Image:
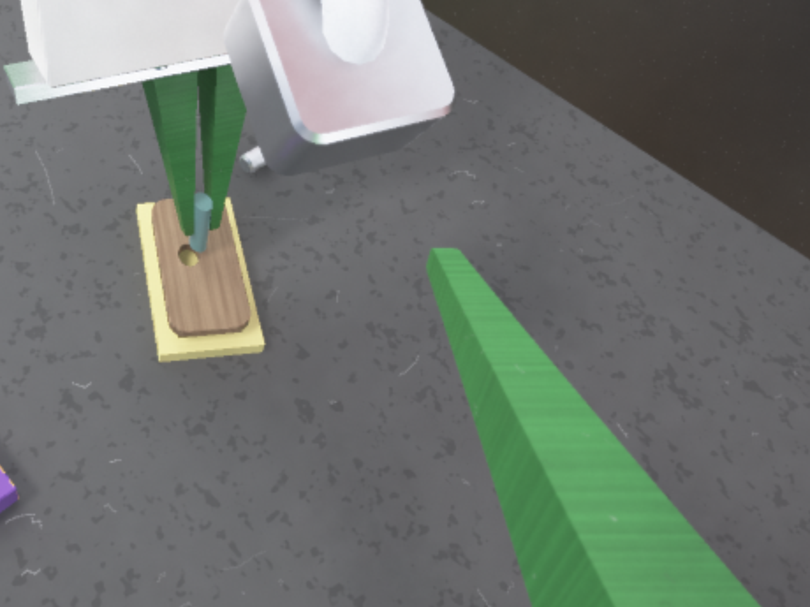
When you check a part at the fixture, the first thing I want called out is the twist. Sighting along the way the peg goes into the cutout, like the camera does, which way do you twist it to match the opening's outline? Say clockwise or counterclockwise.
clockwise

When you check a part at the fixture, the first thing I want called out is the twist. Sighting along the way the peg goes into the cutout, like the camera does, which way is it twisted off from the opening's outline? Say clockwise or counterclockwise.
counterclockwise

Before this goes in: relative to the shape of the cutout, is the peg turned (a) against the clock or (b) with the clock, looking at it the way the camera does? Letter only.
a

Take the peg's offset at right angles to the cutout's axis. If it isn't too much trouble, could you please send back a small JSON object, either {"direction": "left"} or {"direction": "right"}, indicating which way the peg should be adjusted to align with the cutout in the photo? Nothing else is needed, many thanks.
{"direction": "left"}

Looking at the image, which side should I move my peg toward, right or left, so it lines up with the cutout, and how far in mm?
Left, 3 mm

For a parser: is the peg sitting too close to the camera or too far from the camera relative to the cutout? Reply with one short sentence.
It is too far from the camera.

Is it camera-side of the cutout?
No.

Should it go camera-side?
Yes.
